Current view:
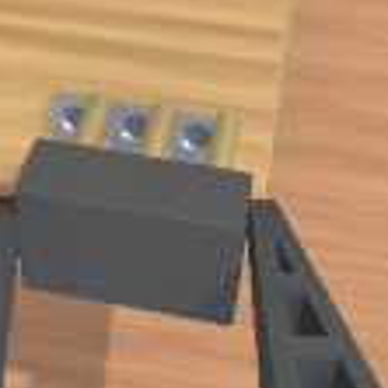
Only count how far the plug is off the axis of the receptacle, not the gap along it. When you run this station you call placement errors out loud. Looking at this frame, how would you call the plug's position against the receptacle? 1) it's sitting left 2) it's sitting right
2

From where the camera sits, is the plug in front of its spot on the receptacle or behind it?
in front

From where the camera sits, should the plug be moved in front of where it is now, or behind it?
behind

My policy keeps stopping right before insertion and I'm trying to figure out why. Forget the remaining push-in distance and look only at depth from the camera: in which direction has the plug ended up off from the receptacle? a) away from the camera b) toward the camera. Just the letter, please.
b
